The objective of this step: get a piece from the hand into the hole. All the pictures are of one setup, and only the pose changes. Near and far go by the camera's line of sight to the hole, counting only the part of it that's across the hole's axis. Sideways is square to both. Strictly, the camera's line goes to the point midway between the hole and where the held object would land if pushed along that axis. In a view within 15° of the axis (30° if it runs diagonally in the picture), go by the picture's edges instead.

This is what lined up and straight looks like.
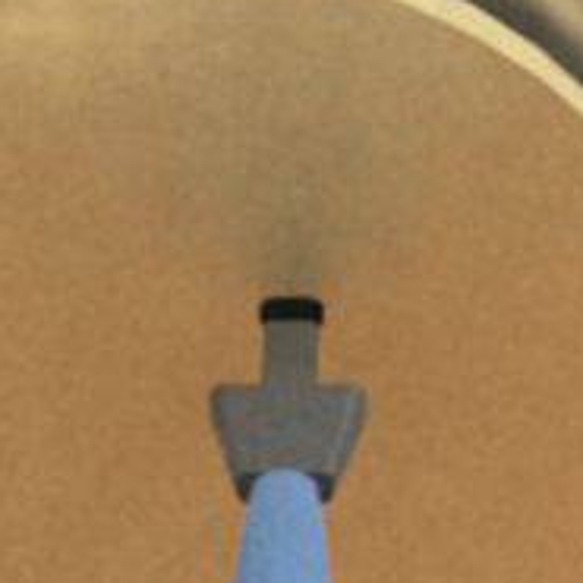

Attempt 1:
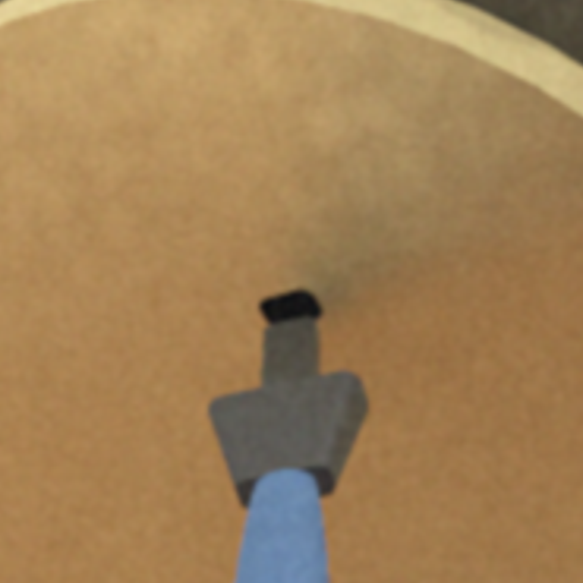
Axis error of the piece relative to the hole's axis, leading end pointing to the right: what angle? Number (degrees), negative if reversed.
-13

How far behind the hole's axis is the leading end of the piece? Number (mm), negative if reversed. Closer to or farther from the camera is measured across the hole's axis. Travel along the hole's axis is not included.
0.7

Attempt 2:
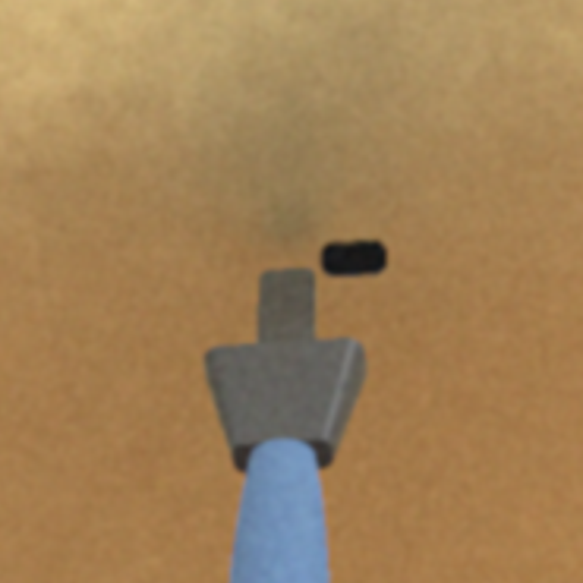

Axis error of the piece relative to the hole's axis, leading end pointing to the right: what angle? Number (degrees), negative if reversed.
-1

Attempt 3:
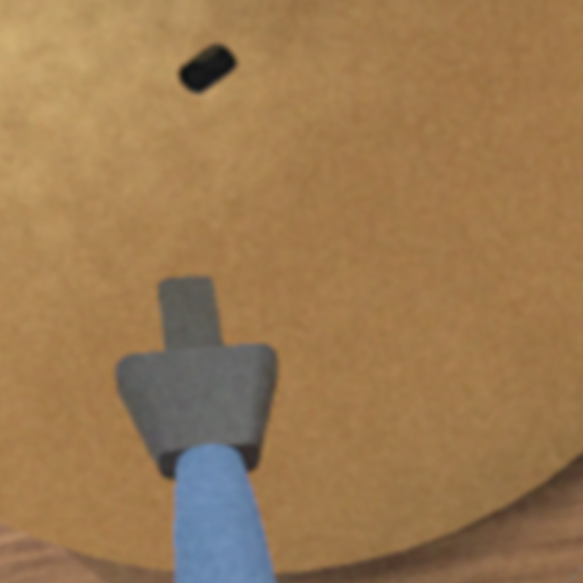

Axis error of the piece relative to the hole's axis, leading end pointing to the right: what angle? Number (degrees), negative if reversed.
-5

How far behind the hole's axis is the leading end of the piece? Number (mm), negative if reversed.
3.0

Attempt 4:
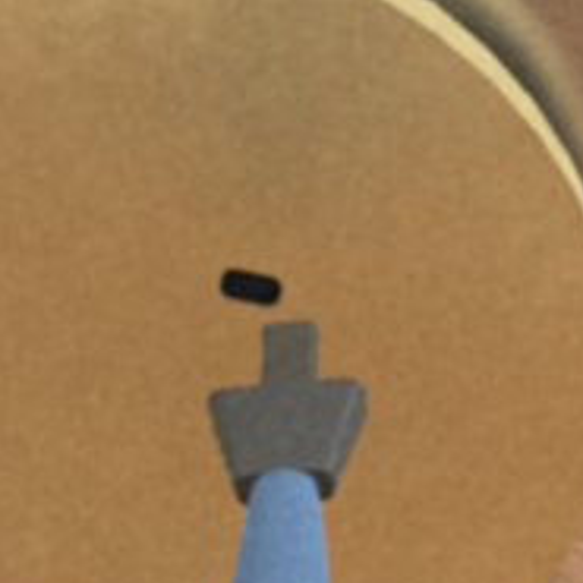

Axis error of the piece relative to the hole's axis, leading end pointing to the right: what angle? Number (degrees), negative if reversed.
-1

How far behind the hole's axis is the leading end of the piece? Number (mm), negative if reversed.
-3.4

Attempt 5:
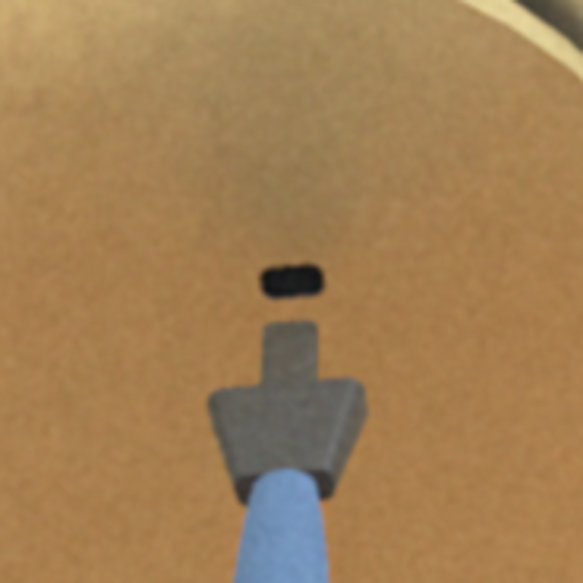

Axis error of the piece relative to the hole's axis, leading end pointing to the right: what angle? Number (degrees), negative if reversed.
0

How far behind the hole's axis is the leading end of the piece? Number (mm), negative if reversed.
0.3

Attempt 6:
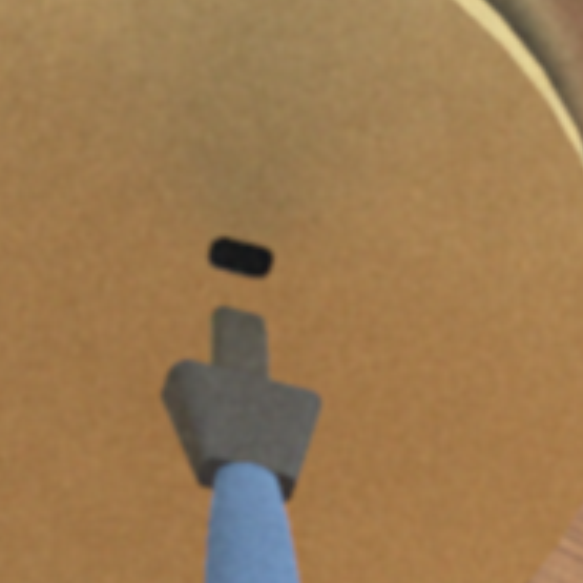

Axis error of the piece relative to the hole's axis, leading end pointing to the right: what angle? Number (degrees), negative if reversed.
-4

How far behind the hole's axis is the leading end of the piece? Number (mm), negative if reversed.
1.4

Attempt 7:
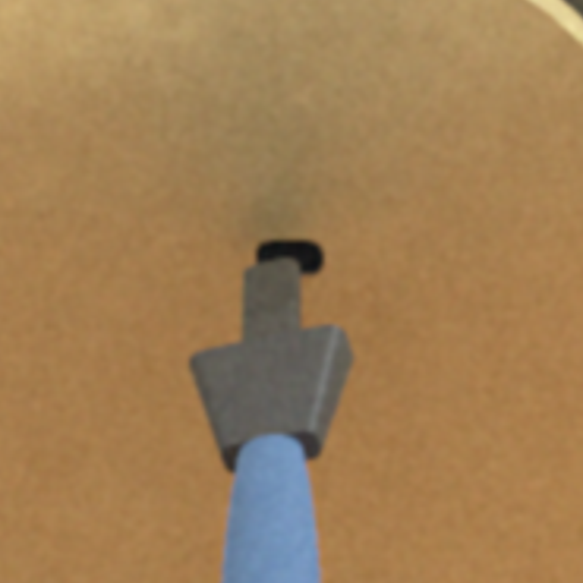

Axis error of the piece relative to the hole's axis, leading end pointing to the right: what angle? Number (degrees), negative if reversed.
-2

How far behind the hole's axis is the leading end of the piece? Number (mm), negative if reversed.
-0.4
